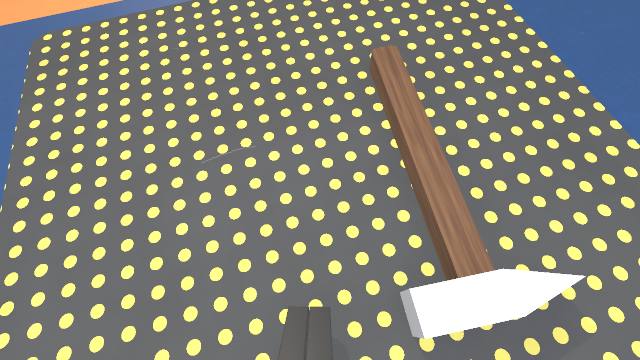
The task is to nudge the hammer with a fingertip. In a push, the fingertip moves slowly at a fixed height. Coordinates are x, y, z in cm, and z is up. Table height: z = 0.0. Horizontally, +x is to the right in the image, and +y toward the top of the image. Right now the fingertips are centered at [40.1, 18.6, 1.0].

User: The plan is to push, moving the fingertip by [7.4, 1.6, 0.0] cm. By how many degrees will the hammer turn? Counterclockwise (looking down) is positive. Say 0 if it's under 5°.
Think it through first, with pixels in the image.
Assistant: The push goes from [309, 315] to [459, 279].
In the image, it goes mostly right.
The center of mass is at [467, 277].
The push's line passes through the center of mass.
Pushing right, through the center of mass, slides it with almost no turn.
Answer: 0
